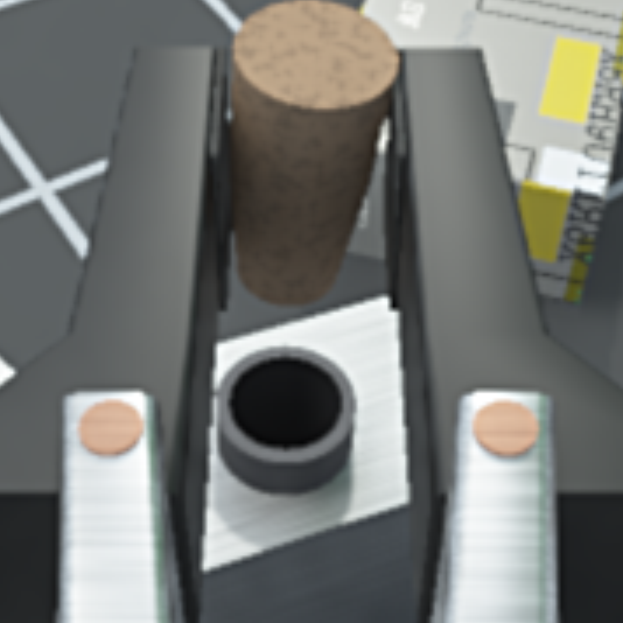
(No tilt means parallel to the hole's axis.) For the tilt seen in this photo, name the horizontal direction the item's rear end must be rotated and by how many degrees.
Left, 4°
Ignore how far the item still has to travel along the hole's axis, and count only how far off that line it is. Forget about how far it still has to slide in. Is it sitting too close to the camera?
Yes
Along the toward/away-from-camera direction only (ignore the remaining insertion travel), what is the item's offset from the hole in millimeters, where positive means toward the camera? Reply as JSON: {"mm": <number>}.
{"mm": 8.3}
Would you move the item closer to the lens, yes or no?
No
